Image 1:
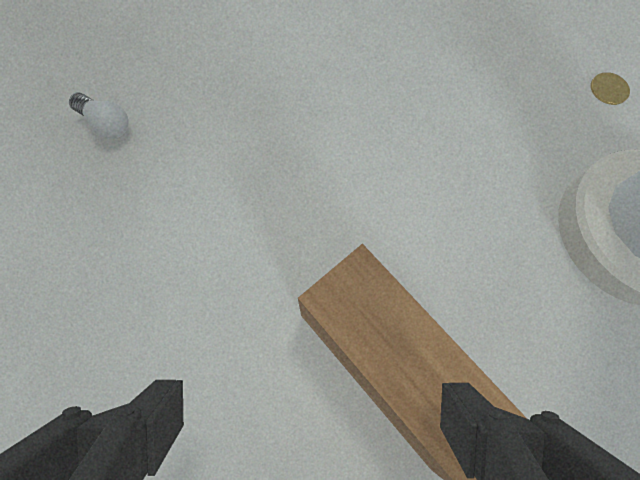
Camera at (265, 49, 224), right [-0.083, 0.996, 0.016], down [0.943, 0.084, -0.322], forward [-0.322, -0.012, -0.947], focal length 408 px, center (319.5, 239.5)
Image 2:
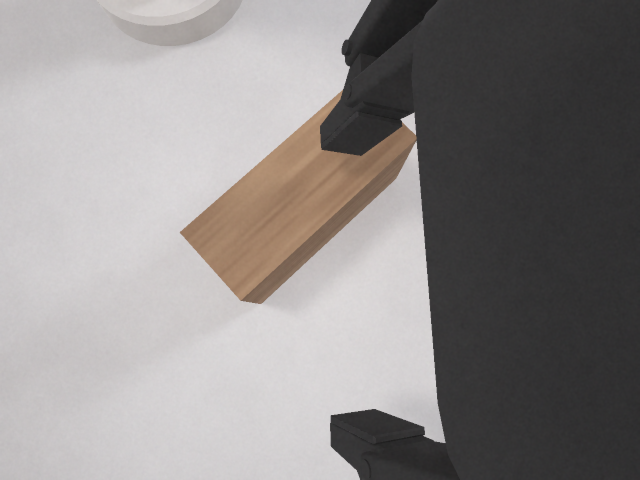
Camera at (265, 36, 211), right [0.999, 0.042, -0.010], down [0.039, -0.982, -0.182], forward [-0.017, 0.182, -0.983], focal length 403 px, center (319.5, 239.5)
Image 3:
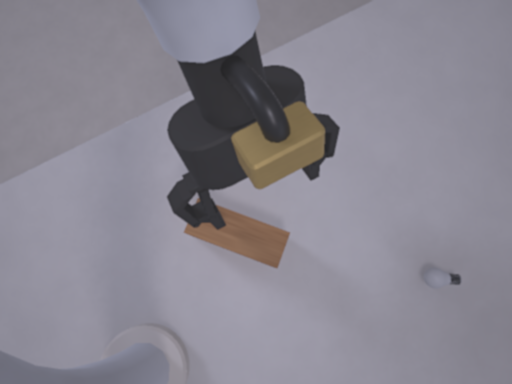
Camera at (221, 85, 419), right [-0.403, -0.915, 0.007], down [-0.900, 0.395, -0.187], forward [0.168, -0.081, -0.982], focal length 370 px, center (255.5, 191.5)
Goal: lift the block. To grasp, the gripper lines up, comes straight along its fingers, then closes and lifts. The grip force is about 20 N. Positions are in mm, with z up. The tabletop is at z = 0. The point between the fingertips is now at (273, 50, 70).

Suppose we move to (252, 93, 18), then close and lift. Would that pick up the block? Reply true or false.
true

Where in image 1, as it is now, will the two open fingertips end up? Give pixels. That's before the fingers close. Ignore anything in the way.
(311, 358) and (496, 360)

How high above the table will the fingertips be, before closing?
18 mm

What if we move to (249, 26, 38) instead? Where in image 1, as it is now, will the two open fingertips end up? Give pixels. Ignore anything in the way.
(161, 336) and (364, 339)

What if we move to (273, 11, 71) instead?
(71, 392) and (330, 395)
